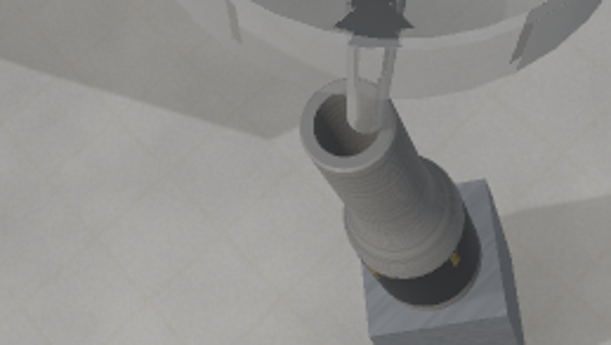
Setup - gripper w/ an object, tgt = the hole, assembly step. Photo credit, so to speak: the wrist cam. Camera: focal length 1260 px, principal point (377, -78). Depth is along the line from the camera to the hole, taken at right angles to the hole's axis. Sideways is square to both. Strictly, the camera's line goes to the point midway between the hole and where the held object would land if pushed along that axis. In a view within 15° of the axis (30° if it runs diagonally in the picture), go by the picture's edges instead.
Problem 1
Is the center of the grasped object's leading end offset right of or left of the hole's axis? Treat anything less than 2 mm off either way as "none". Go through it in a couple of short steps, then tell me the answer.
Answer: Tip at (366, 114), hole at (347, 123)
Gap along the axis ≈ 0.7 mm
Pushed straight in, it lands at (367, 116)
Its miss has a component of 20.5 px right
Scale that way ≈ 7.91 px/mm
Offset = 20.5 / 7.91 = 2.6 mm
Answer: right
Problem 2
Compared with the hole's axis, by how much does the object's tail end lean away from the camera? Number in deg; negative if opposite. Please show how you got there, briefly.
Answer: Tip at (366, 114)
30 mm back along its center line: (373, 26)
If it were straight, that would be at (310, 16)
The difference has a component of 37.9 px towards the camera
At about 8.42 px/mm, that's 37.9 / 8.42 = 4.5 mm
Its tail end leans asin(4.5 / 30) = 9° that way, so its tip points away from the camera
Answer: -9
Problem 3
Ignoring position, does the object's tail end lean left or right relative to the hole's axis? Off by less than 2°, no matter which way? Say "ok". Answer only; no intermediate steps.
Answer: right
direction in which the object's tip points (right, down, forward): [-0.03, 0.44, 0.90]
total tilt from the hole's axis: 13°
